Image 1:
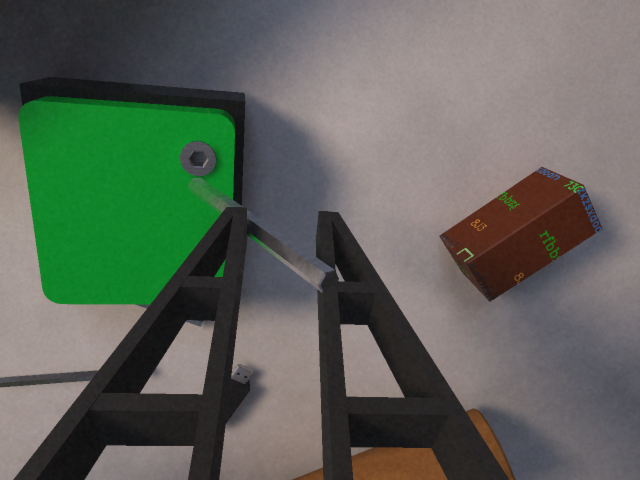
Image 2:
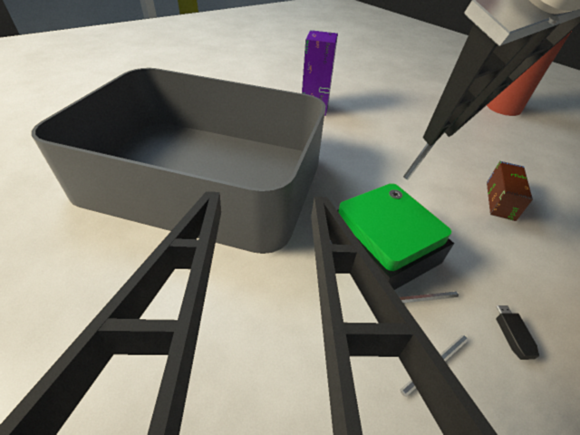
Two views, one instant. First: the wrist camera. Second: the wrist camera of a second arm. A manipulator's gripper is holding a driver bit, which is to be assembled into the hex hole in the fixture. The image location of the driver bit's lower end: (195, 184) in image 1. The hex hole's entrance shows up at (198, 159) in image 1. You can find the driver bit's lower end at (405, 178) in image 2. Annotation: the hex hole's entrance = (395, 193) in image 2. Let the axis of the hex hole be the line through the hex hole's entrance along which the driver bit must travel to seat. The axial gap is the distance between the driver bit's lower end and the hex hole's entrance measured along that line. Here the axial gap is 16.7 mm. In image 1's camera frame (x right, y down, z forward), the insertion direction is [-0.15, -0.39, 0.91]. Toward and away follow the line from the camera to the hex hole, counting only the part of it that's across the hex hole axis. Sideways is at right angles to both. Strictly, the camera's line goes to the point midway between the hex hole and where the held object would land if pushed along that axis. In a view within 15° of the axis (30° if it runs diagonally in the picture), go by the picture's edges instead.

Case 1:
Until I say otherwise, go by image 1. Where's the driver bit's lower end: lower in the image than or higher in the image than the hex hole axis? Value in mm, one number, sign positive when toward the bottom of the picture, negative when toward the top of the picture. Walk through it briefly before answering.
Tip at (195, 184), hex hole at (198, 159)
Gap along the axis ≈ 16.7 mm
Pushed straight in, it lands at (200, 168)
Its miss has a component of 9.4 px toward the bottom of the picture
Scale that way ≈ 3.44 px/mm
Offset = 9.4 / 3.44 = 2.7 mm
Answer: 2.7
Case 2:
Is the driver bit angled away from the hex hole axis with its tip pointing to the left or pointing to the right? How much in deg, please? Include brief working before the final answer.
Tip at (195, 184)
50 mm back along its center line: (304, 263)
If it were straight, that would be at (170, 273)
The difference has a component of 133.2 px to the right
At about 5.93 px/mm, that's 133.2 / 5.93 = 22.5 mm
Its back end leans asin(22.5 / 50) = 27° that way, so its tip points to the left
Answer: Left, 27°
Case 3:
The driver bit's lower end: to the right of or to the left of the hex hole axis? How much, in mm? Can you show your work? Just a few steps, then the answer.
Tip at (195, 184), hex hole at (198, 159)
Gap along the axis ≈ 16.7 mm
Pushed straight in, it lands at (200, 168)
Its miss has a component of 1.8 px to the right
Scale that way ≈ 3.57 px/mm
Offset = 1.8 / 3.57 = 0.5 mm
Answer: Right, 0.5 mm
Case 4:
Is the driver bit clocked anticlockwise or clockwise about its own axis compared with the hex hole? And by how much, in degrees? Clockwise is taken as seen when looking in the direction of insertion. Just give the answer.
Anticlockwise, 1°
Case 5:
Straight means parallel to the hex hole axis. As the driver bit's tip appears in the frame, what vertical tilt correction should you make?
Tip tilted down
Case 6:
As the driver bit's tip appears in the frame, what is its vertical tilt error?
Tip tilted up
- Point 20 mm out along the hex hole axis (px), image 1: (191, 178)
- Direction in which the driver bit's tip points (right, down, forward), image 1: [-0.58, -0.37, 0.73]
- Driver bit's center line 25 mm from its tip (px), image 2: (427, 148)
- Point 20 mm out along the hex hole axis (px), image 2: (403, 173)
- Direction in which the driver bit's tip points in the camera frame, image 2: [-0.44, 0.77, 0.46]
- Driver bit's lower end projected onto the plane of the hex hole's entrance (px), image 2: (399, 195)
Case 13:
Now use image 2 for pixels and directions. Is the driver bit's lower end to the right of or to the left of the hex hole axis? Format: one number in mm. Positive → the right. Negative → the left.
2.6
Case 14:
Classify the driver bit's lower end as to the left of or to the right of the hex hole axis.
Right
